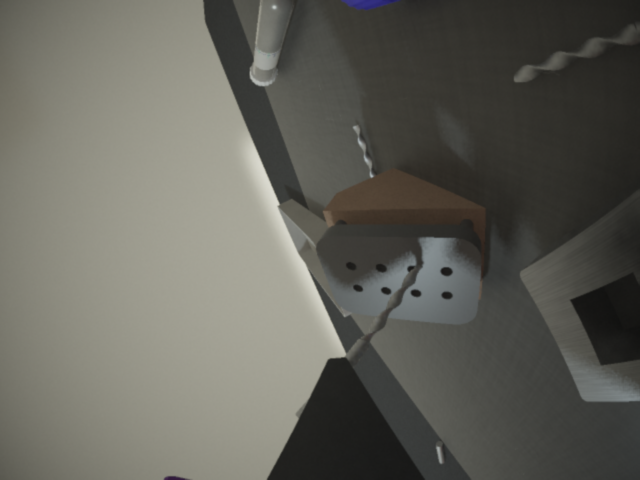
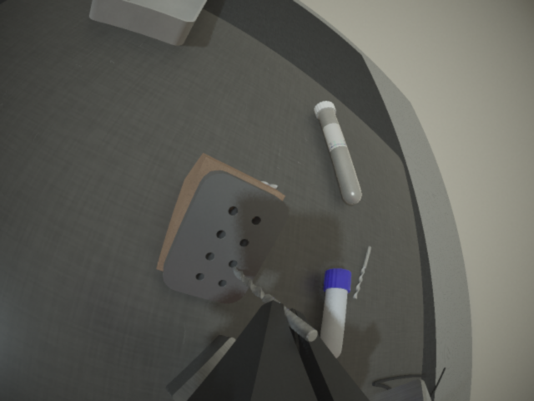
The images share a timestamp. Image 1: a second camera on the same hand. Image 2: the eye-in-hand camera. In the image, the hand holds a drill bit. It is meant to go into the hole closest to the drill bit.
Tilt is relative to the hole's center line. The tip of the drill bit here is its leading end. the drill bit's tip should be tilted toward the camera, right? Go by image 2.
yes
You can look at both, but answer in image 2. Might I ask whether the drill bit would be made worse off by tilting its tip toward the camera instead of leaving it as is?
No
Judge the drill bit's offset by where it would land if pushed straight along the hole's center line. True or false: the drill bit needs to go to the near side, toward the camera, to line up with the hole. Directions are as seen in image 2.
True
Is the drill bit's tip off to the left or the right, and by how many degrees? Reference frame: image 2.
The left, 11°
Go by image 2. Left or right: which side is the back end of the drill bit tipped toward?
Right
